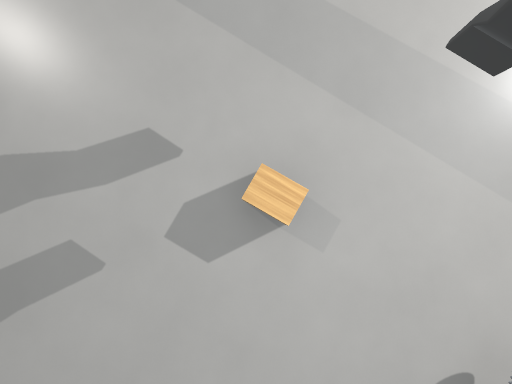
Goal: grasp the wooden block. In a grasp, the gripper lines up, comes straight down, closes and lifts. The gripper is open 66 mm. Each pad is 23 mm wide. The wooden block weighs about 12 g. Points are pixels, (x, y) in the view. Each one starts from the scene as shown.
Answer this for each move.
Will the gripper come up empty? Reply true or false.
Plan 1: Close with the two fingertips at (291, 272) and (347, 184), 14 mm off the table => true
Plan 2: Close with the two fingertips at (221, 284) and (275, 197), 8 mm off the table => true
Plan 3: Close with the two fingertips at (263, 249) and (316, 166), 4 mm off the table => false
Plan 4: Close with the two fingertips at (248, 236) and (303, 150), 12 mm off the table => false
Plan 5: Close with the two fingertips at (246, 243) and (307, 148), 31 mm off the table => true
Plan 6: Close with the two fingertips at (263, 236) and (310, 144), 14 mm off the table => false
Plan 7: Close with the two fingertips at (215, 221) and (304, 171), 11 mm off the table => false
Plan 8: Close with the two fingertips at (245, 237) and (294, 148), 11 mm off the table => false
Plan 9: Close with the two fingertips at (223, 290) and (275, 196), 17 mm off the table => true
